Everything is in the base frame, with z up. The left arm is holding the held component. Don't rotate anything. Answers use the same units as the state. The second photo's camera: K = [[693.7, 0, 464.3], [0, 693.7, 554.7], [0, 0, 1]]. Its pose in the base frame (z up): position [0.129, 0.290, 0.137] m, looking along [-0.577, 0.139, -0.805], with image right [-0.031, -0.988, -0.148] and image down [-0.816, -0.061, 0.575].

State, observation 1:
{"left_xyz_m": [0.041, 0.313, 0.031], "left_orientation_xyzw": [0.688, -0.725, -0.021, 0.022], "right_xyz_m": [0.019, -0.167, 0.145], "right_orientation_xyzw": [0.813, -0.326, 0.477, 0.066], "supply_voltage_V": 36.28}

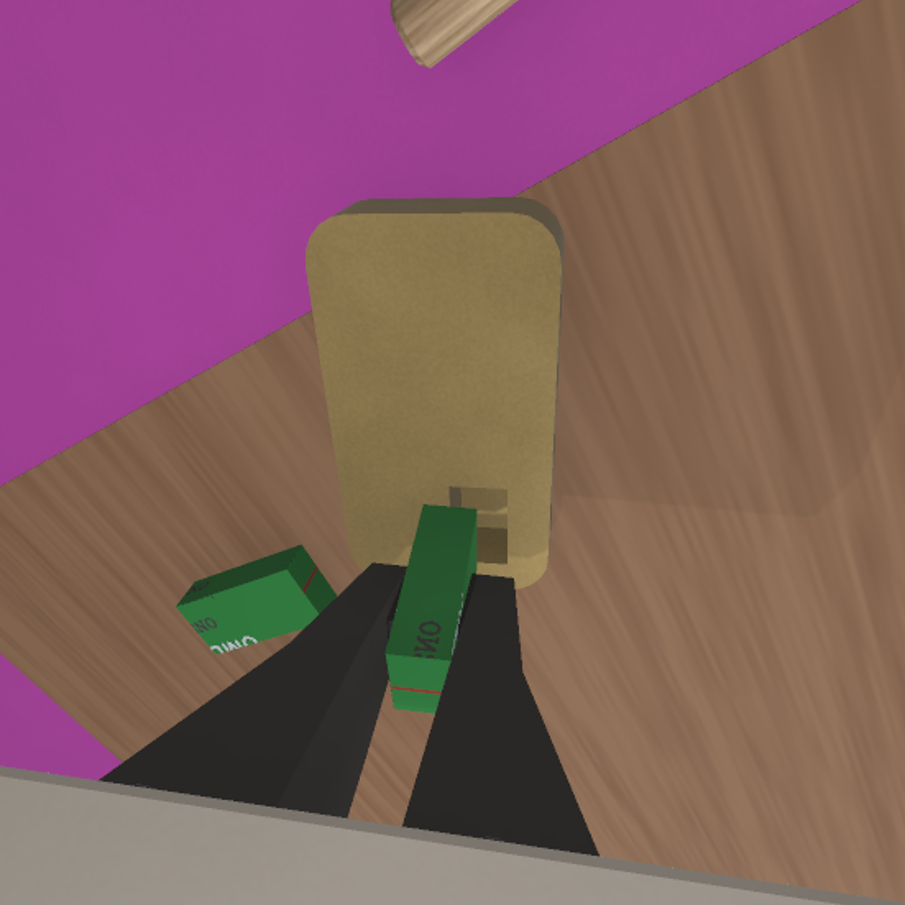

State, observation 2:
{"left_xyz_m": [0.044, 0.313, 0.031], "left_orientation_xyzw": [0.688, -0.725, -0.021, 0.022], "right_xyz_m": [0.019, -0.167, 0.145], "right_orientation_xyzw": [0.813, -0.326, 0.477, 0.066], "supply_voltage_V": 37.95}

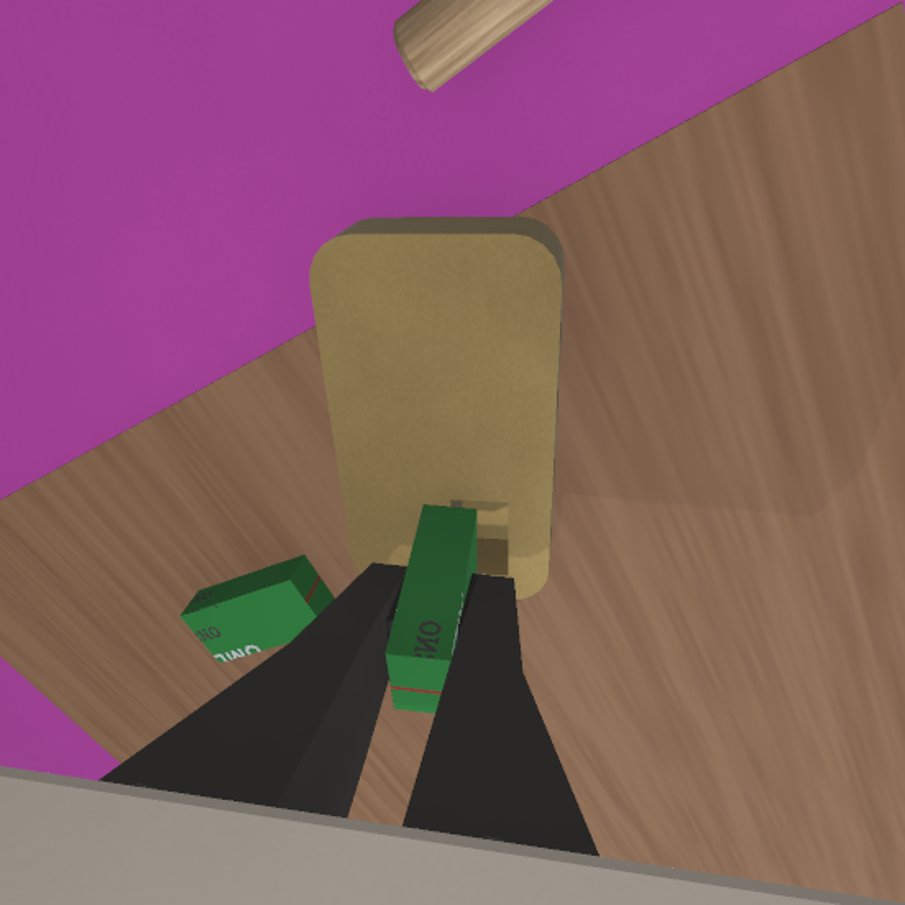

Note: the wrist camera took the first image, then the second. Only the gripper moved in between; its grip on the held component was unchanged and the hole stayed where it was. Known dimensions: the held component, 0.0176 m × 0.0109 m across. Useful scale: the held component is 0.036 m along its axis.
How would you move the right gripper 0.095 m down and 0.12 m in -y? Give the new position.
[0.019, -0.287, 0.050]
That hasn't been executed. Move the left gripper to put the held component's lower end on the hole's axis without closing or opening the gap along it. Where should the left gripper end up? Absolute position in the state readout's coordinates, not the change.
[0.041, 0.307, 0.031]
